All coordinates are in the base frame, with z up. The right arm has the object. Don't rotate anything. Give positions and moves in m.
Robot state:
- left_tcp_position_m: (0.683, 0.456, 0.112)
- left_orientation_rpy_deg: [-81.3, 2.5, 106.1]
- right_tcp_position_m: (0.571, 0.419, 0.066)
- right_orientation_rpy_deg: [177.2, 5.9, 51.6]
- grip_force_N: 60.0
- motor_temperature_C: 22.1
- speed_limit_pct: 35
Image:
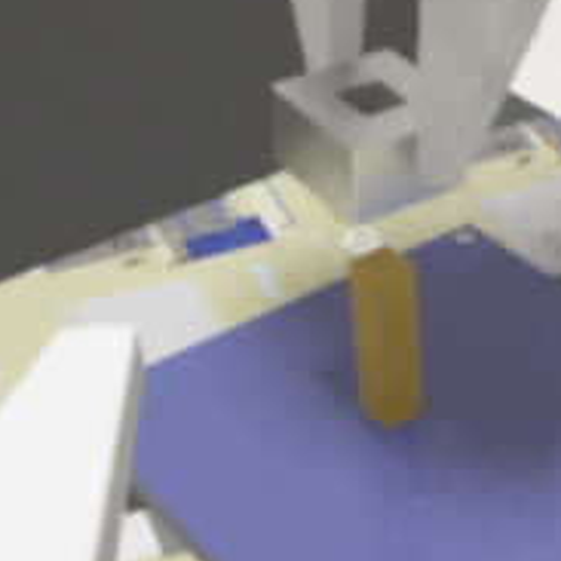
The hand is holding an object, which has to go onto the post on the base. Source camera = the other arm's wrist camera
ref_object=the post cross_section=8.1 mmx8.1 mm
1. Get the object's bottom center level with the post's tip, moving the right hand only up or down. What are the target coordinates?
(0.571, 0.419, 0.050)
